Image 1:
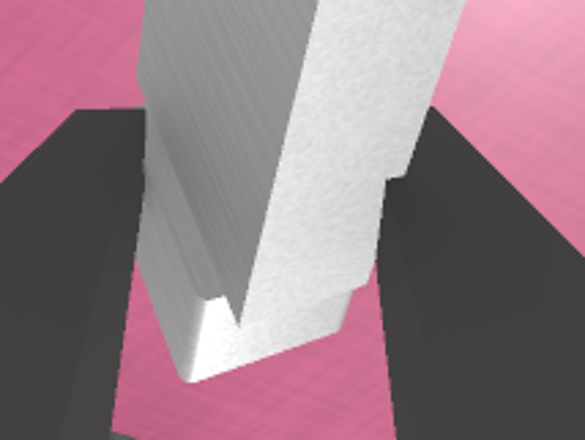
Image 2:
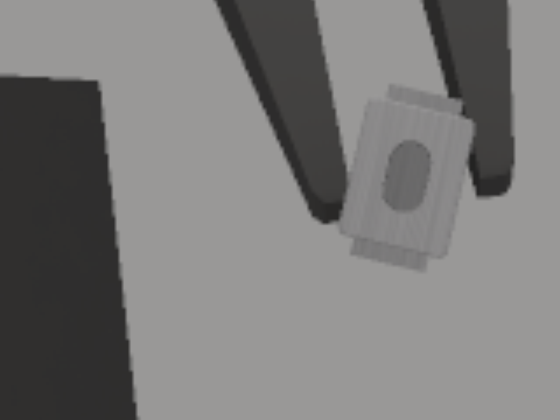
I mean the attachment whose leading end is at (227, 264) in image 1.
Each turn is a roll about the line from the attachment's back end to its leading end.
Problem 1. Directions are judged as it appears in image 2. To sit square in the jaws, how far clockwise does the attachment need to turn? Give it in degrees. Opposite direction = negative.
-22
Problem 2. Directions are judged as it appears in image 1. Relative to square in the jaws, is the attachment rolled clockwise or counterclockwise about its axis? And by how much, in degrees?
22° counterclockwise
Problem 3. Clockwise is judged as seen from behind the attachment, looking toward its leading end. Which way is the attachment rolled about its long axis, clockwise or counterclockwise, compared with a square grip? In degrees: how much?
22° counterclockwise
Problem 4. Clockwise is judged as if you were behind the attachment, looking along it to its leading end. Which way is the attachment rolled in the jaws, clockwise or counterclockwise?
counterclockwise
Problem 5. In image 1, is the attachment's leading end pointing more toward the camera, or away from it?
away
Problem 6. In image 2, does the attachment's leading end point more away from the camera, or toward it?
toward
